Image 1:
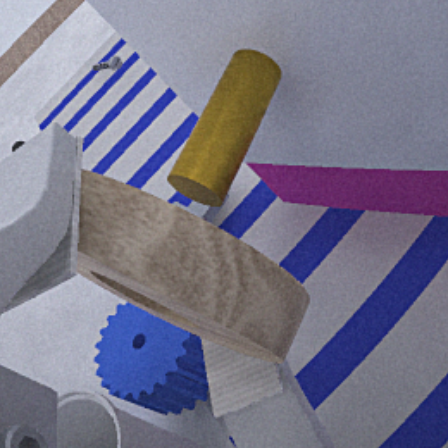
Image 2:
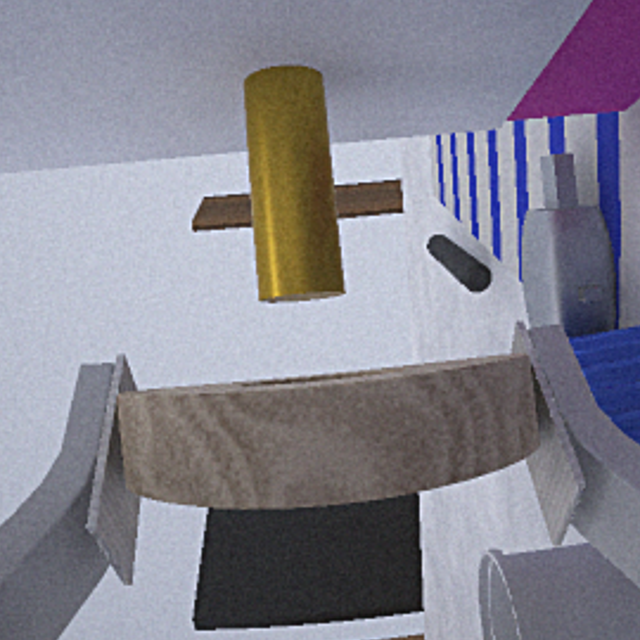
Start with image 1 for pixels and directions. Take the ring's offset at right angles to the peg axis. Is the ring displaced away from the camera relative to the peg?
Yes
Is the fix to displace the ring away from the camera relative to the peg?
No
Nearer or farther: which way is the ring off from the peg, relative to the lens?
Farther
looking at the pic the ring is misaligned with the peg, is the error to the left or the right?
to the right
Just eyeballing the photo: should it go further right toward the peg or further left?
It should go further left.
